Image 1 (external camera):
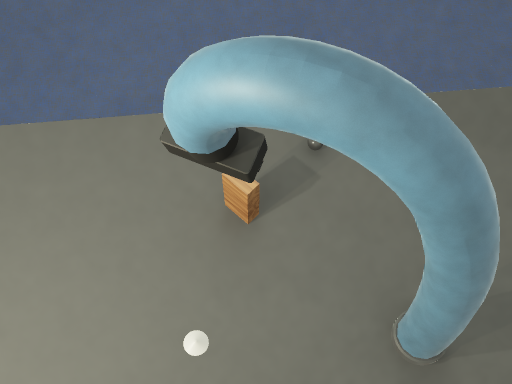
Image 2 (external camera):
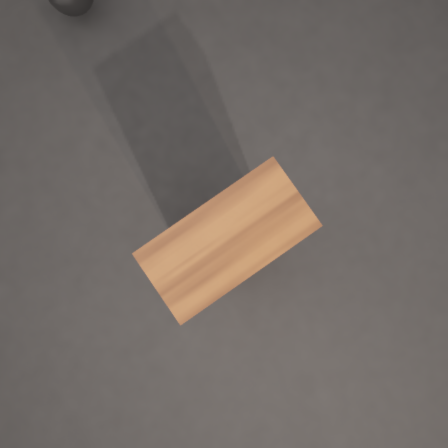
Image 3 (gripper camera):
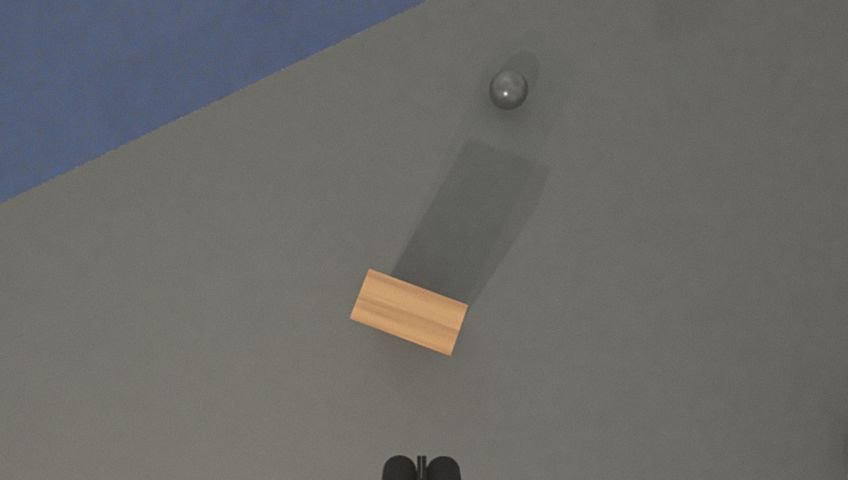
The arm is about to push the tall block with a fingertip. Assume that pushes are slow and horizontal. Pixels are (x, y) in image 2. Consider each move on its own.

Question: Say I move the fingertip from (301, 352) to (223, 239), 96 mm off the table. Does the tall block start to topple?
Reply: Yes

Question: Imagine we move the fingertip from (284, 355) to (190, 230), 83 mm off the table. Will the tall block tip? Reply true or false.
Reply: true

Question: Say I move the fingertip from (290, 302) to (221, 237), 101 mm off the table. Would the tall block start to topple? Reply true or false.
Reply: true
